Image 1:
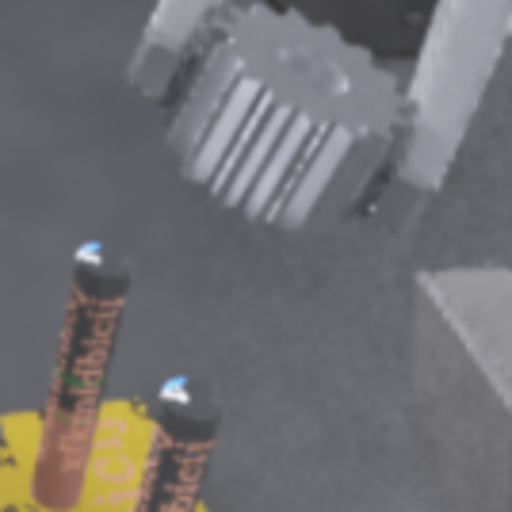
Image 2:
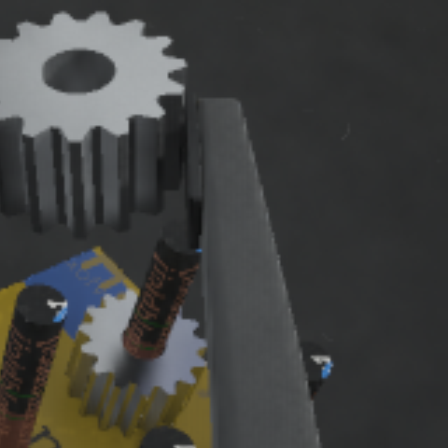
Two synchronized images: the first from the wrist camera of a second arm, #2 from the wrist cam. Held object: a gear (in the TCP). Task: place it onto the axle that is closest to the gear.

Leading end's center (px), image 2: [82, 166]
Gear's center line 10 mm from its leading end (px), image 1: [286, 117]
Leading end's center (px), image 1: [258, 165]
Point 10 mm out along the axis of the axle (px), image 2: [50, 271]
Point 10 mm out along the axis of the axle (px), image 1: [206, 351]
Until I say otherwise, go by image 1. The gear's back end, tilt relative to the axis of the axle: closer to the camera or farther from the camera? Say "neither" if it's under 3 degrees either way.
neither
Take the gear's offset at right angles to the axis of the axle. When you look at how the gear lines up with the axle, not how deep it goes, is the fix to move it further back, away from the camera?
No
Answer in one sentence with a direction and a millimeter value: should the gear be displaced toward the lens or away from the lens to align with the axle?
It should be displaced 5.7 mm toward the lens.
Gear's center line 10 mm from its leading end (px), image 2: [80, 119]
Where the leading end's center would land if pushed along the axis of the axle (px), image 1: [201, 379]
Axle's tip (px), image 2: [41, 304]
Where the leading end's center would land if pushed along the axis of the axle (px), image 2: [40, 326]
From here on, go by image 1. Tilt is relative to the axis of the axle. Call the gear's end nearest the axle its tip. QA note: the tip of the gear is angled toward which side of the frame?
Left
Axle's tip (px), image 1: [194, 399]
